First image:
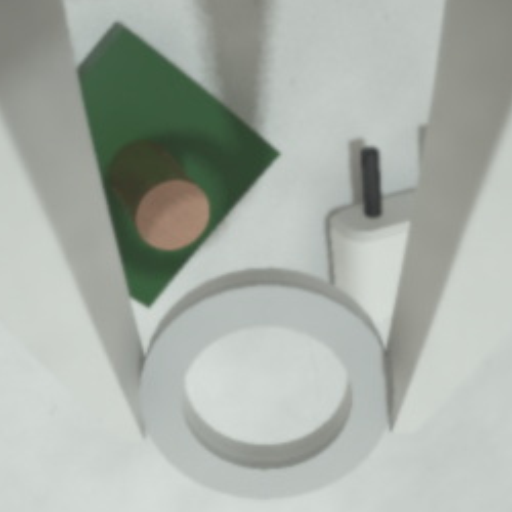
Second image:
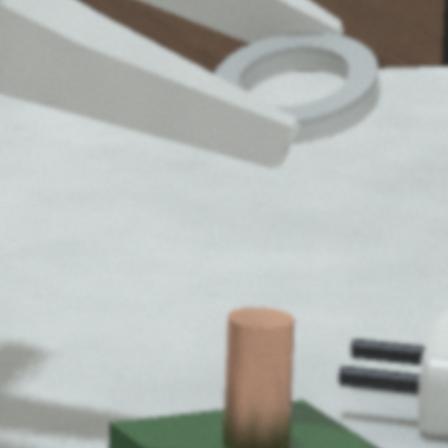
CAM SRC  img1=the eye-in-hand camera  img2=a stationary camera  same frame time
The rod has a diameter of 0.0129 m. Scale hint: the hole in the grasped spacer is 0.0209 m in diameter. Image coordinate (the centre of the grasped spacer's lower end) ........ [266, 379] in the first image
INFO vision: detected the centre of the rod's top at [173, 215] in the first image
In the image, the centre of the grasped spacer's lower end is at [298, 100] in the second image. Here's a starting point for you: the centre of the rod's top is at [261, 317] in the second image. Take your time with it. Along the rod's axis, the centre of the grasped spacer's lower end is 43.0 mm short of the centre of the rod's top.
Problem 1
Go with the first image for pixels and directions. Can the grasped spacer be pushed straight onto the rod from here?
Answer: Not yet. Tilt the grasped spacer's tail end 20° right and 5° down in the image, pivoting on its leading end. Move the grasped spacer 5 mm up in the image. Then guide it straight on.
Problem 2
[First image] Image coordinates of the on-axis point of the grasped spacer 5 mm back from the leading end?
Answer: [266, 400]
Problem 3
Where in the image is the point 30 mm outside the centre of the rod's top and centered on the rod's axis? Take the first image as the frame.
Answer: [230, 295]
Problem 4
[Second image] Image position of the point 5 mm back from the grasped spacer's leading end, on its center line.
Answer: [294, 77]
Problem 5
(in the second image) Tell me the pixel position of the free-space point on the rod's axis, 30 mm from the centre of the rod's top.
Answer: [267, 164]
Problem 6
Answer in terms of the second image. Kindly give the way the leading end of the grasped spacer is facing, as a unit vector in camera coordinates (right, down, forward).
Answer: [0.20, 0.89, 0.41]
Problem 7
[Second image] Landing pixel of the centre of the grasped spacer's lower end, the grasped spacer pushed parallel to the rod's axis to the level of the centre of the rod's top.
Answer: [288, 321]
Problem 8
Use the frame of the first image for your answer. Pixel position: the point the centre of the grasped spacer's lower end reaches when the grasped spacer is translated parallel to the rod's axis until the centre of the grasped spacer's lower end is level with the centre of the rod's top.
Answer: [176, 243]
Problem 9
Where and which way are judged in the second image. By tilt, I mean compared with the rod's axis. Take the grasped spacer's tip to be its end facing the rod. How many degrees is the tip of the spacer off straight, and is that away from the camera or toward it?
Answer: 18°, away from the camera
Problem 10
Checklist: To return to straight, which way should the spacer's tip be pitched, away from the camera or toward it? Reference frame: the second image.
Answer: The tip should be pitched 18° toward the camera.
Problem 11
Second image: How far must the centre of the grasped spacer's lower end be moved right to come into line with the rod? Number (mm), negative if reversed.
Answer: -5
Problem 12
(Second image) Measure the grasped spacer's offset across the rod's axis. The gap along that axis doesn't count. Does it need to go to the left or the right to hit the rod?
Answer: left
